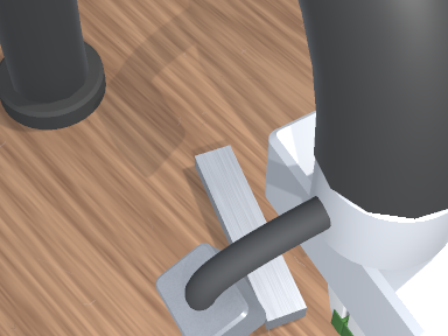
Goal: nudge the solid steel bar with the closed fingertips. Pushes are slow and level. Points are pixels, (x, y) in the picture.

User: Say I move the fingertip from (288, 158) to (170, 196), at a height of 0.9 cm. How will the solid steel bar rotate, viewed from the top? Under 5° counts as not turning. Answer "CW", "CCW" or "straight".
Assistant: CCW

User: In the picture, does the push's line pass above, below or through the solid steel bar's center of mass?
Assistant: Above it
